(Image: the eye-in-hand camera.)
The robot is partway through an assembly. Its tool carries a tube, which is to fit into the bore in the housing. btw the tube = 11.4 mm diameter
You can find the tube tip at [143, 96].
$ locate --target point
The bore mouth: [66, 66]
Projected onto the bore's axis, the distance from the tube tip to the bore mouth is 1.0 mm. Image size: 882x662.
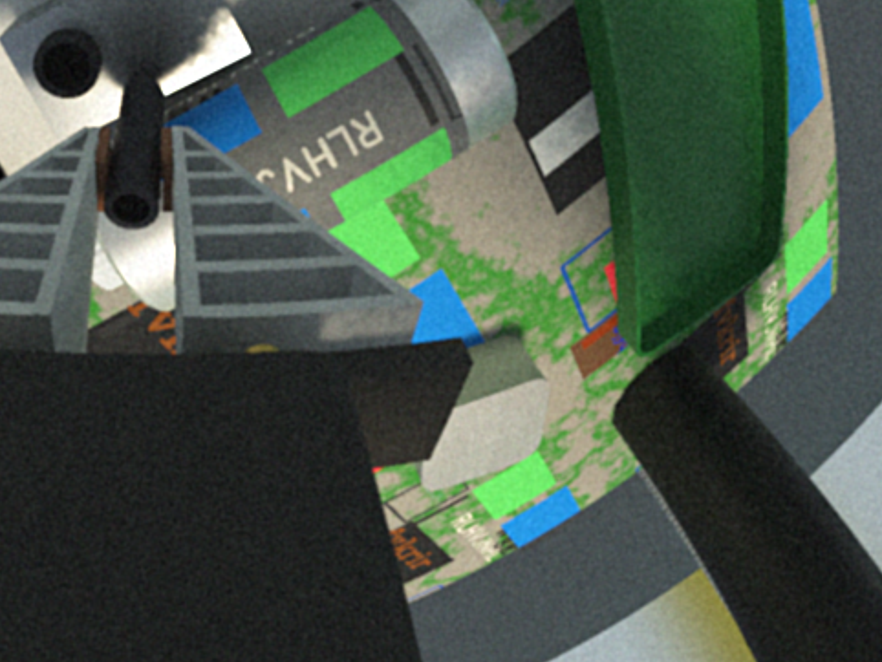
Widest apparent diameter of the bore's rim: 49 px
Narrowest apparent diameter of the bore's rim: 46 px
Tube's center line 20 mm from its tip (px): [138, 137]
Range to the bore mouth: 17.2 cm
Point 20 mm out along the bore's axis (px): [54, 91]
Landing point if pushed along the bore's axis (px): [143, 95]
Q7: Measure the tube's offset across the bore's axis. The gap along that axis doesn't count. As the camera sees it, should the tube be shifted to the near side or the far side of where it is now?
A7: the near side
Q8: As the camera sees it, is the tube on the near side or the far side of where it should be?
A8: the far side
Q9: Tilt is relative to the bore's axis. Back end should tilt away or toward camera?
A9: toward
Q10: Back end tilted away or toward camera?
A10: away
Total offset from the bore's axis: 21.4 mm
